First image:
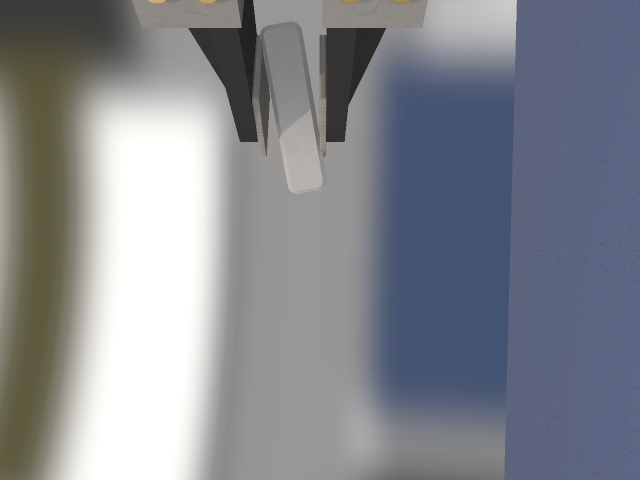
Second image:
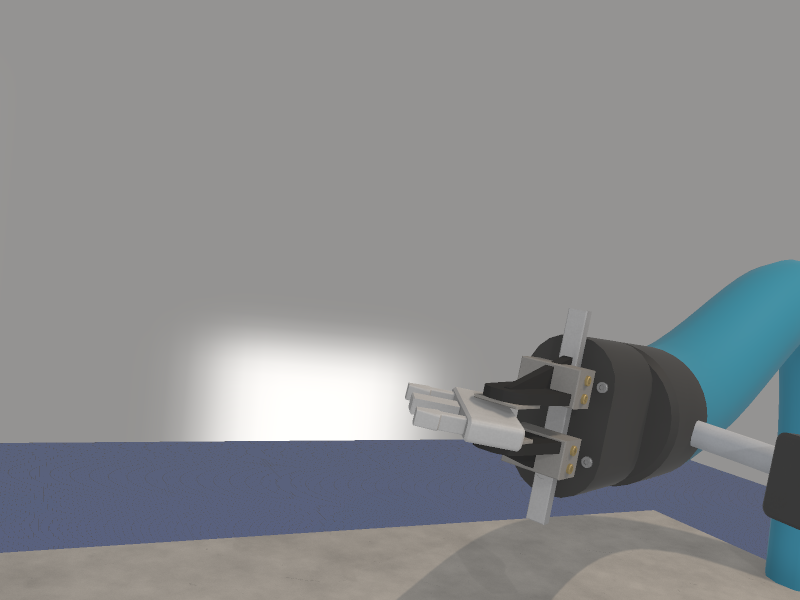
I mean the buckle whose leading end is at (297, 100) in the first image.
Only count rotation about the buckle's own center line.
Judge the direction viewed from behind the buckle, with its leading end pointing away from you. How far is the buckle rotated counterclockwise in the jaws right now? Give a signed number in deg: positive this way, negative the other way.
10

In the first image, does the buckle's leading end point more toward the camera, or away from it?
Away

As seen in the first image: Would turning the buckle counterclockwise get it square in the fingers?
No

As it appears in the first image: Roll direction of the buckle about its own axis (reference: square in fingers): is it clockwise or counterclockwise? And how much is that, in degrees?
Counterclockwise, 10 deg

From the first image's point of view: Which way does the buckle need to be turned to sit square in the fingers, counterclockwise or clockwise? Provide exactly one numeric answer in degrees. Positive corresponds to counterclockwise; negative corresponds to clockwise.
-10
